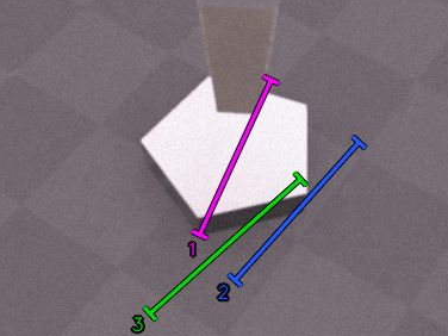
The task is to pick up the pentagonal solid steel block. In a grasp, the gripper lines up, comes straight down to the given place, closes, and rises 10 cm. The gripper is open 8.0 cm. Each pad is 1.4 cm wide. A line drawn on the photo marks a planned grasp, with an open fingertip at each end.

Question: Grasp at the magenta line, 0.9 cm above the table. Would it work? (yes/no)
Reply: yes
